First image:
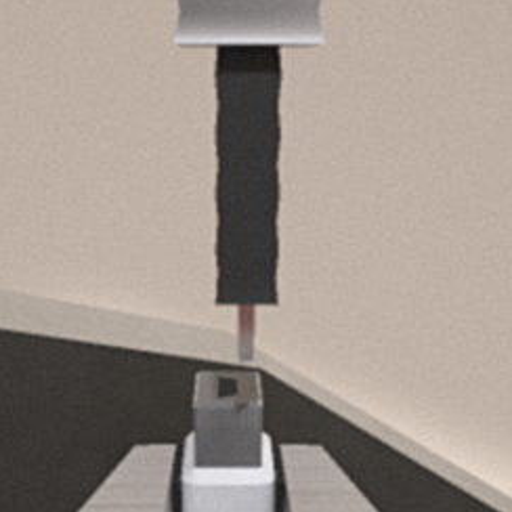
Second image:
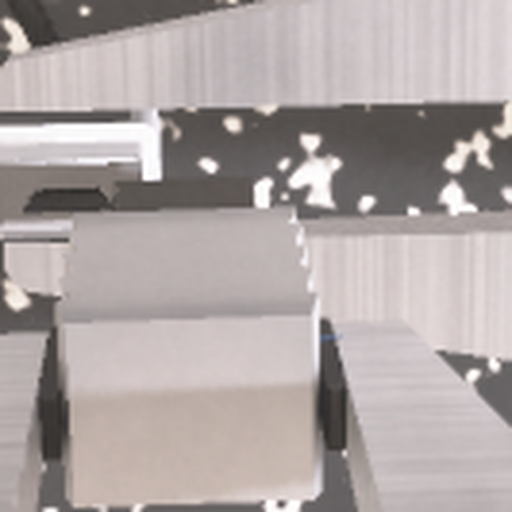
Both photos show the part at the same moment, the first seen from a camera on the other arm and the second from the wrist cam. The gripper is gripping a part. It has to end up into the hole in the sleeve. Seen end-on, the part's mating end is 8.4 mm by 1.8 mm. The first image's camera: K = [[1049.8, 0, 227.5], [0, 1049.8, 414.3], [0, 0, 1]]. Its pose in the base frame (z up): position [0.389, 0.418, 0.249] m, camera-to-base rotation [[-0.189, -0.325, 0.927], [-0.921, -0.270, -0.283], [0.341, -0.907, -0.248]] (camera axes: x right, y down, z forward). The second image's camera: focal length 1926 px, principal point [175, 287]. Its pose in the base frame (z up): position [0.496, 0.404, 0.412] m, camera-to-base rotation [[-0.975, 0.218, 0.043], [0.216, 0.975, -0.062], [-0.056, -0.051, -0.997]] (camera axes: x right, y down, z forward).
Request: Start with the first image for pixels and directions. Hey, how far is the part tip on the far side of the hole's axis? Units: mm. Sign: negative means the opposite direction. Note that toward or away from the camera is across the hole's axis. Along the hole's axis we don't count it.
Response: -11.7

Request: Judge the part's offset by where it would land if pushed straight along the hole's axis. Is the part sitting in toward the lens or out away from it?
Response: in
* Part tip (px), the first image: [245, 354]
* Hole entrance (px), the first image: [228, 386]
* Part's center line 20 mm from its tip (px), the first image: [246, 174]
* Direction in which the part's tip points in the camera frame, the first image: [0.00, 0.95, 0.31]
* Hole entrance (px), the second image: [67, 200]
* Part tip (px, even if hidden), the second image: [184, 195]
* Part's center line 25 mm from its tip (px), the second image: [186, 268]
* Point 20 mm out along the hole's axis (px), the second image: [56, 255]
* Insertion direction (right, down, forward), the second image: [0.00, -0.29, 0.96]
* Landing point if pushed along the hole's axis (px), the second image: [183, 177]
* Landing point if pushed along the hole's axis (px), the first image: [245, 416]

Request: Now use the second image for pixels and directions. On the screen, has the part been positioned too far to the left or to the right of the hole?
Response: It has been positioned too far to the right.

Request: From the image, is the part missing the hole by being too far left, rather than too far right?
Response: No
